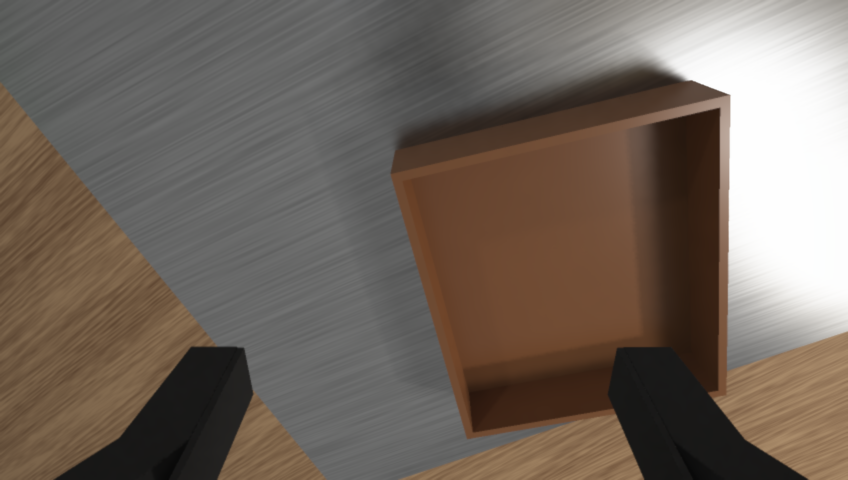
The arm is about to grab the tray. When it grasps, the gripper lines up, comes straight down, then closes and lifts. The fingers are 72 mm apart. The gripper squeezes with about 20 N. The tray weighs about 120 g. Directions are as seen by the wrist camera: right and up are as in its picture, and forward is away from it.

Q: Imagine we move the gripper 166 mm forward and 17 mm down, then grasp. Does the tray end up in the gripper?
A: Yes

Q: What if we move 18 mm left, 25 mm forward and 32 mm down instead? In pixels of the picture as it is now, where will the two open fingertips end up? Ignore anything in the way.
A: (213, 475) and (503, 476)

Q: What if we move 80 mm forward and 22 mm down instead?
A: (325, 377) and (529, 377)
